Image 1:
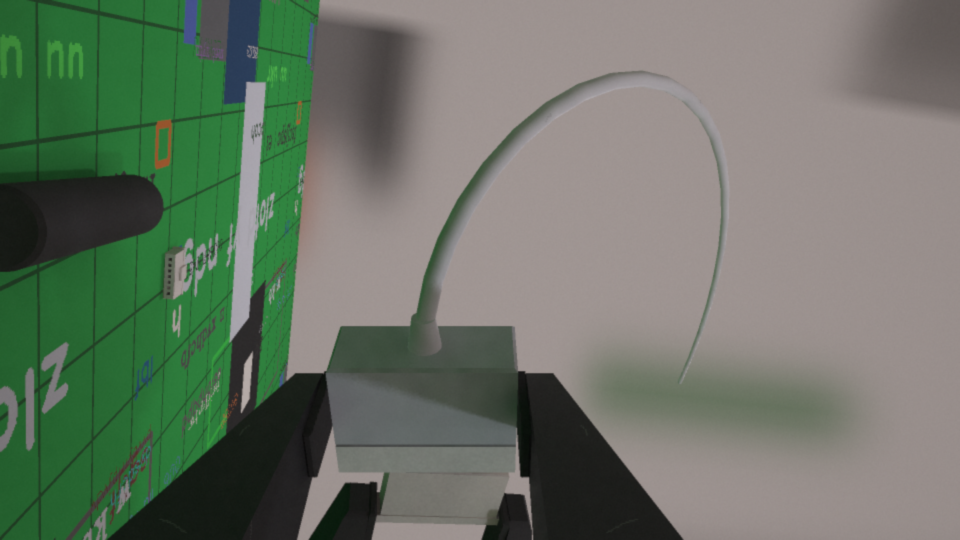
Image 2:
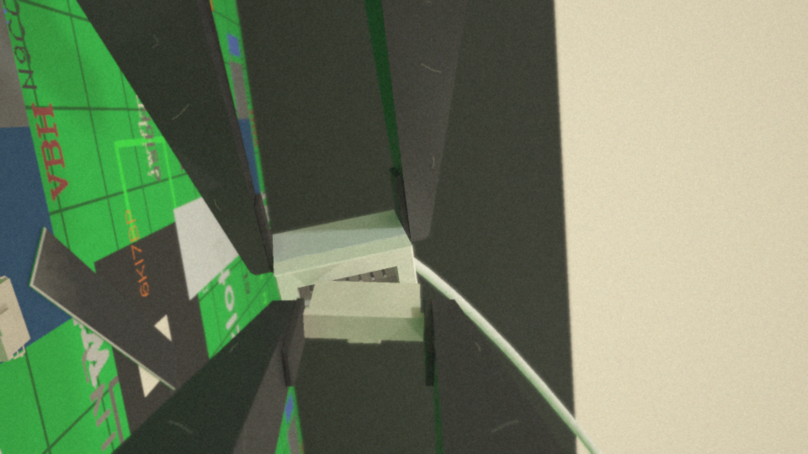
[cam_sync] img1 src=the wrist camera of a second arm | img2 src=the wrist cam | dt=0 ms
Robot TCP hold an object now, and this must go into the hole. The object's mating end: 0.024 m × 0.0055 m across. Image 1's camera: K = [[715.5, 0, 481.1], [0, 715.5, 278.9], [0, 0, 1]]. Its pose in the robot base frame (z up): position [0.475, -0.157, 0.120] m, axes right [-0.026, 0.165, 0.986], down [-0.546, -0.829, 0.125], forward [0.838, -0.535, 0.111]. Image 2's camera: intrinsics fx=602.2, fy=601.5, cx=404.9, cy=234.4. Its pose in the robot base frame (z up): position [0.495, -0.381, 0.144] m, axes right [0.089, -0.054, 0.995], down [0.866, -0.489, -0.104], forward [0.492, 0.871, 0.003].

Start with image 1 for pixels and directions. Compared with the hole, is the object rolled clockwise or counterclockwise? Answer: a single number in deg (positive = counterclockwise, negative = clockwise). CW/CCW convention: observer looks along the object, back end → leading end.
-9
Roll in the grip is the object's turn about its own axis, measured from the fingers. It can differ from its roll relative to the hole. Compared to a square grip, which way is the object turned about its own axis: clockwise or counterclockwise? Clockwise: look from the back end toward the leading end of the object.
Clockwise
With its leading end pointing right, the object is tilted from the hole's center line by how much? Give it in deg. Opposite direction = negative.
13
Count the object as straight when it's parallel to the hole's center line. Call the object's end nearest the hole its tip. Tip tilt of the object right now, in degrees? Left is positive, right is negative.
-13°
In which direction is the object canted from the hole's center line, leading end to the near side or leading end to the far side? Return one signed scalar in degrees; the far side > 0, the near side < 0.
-2
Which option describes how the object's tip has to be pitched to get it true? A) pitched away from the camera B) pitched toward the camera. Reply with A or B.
A
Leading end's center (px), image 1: (449, 463)
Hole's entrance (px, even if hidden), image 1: (429, 447)
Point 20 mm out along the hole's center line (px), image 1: (432, 519)
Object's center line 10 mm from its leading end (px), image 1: (440, 497)
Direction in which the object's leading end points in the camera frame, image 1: [0.22, -0.84, -0.50]
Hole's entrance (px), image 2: (349, 287)
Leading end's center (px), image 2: (367, 291)
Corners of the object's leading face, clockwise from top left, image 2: (316, 279), (419, 282), (418, 302), (316, 299)
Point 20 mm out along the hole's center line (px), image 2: (361, 333)
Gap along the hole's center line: 4.0 mm
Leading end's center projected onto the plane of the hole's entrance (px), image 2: (365, 283)
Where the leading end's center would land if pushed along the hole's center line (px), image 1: (449, 447)
